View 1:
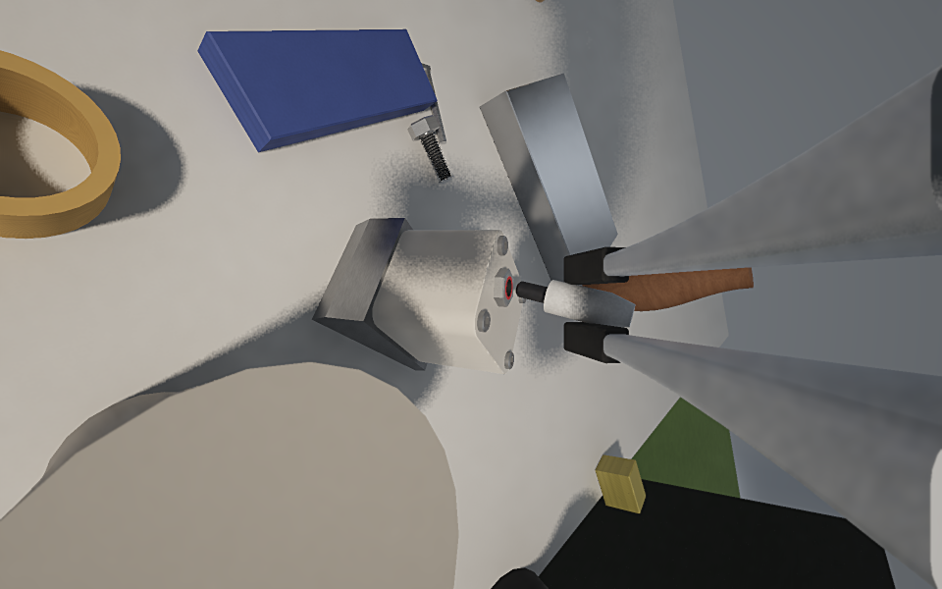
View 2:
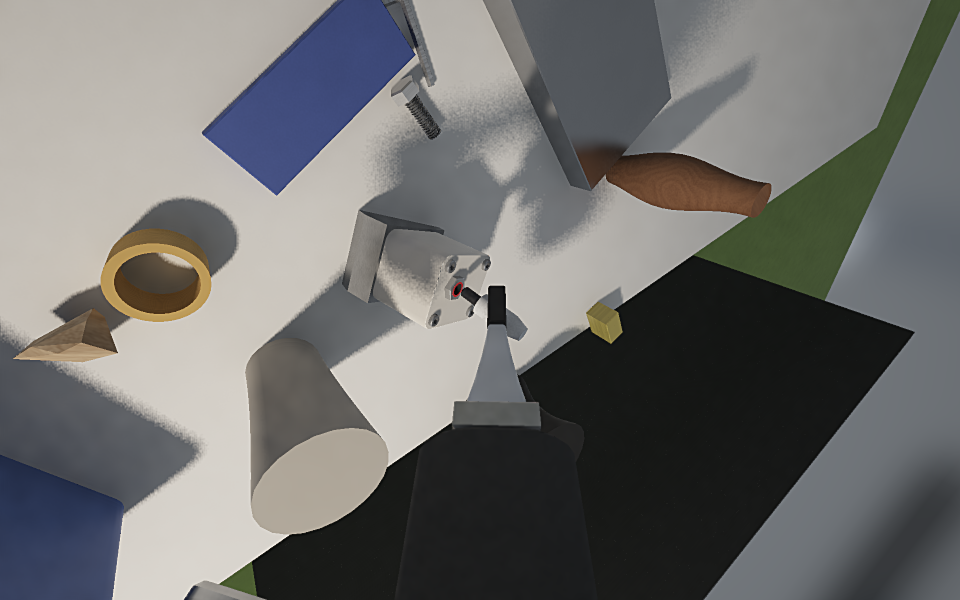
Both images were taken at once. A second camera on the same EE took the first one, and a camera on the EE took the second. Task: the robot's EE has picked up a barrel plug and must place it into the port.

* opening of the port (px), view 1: (509, 287)
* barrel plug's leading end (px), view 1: (517, 288)
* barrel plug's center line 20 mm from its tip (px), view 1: (577, 302)
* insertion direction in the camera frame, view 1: [-0.92, -0.06, 0.39]
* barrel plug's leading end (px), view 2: (463, 290)
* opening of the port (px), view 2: (457, 289)
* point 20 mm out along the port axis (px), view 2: (491, 306)
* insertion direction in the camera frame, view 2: [-0.81, -0.41, 0.42]
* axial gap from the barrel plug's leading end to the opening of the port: 3 mm
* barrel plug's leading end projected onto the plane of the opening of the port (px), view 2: (459, 288)
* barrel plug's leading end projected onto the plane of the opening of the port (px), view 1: (509, 288)

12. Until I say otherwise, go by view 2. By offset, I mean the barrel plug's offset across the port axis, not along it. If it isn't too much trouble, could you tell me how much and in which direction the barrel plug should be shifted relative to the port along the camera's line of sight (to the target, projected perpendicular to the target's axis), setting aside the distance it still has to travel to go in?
1 mm toward the camera

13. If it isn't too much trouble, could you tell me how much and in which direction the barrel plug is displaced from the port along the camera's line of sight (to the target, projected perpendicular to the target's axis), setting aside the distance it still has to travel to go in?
1 mm away from the camera

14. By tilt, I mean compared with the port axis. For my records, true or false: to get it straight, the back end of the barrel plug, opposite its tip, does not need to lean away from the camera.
True
